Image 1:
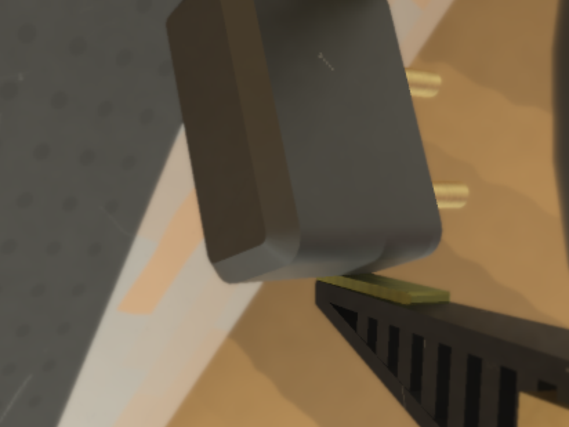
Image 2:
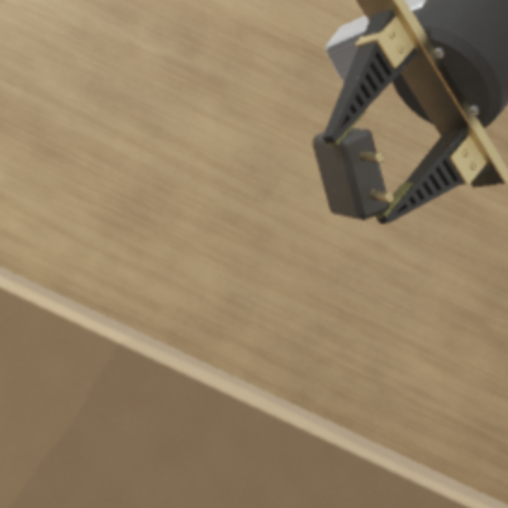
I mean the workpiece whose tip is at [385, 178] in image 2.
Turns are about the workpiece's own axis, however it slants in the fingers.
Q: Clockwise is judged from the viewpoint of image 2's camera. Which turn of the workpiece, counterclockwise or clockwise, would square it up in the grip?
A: Counterclockwise

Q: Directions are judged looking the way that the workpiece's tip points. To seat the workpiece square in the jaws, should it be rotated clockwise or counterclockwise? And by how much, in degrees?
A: Clockwise, 19 degrees

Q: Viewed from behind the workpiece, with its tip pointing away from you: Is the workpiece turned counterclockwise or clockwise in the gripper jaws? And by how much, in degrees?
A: Counterclockwise, 19 degrees

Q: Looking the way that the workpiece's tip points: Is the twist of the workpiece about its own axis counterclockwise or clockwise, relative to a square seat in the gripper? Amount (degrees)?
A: Counterclockwise, 19 degrees

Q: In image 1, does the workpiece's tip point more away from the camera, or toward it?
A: Away
